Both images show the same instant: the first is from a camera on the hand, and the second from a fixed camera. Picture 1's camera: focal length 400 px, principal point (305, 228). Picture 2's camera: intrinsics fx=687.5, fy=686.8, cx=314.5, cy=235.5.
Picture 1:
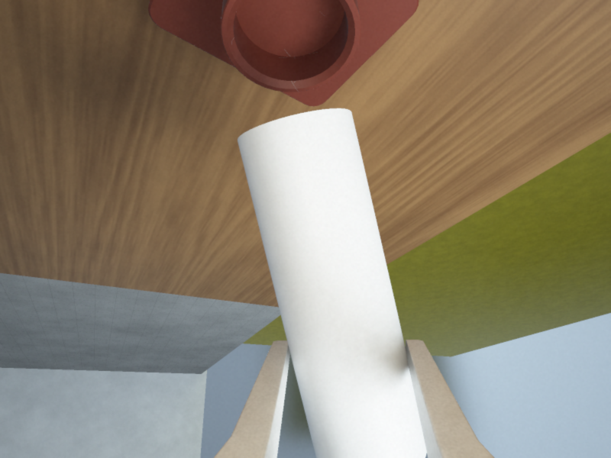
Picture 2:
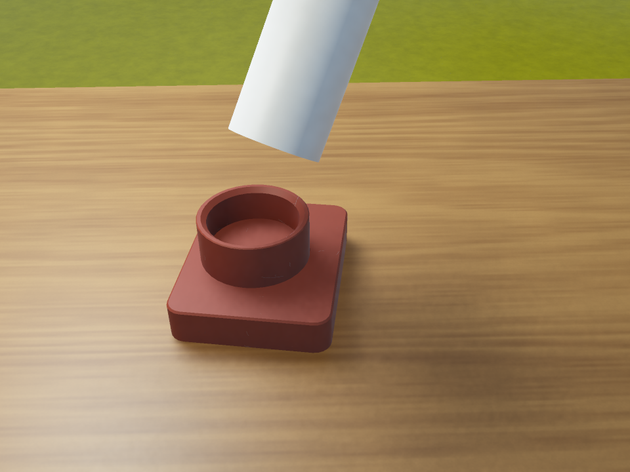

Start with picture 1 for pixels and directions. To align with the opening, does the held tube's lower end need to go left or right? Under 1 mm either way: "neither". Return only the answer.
neither
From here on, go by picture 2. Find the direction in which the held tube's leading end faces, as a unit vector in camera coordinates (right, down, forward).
[-0.35, 0.93, 0.15]
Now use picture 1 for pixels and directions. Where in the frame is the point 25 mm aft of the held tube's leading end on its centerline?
(313, 205)
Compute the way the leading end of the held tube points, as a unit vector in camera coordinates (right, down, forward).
[-0.23, -0.97, -0.07]
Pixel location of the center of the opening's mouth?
(291, 39)
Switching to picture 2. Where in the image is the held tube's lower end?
(273, 145)
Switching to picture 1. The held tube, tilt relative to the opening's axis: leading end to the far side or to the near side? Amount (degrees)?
32° to the near side
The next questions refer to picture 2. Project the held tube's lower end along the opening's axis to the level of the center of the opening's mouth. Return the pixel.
(276, 206)
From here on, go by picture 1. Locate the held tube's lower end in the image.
(294, 127)
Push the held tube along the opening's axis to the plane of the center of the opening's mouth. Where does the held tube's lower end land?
(292, 66)
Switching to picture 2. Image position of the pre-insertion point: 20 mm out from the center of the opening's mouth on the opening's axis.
(249, 171)
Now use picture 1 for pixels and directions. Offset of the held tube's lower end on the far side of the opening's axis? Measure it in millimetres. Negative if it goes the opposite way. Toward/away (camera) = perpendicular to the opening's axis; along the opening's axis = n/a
10.7
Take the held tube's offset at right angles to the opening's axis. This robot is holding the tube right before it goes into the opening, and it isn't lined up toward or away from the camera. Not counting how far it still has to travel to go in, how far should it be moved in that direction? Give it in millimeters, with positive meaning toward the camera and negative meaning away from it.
+10.7 mm
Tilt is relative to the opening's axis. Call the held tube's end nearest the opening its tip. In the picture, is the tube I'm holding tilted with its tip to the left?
Yes
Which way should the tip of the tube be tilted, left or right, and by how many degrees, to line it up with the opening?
Right, 12 degrees
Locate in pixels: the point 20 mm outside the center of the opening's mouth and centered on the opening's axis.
(292, 82)
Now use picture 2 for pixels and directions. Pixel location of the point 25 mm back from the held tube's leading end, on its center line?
(296, 82)
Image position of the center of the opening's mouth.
(252, 214)
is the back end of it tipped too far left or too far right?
right
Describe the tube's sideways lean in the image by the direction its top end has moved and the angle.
Right, 23°
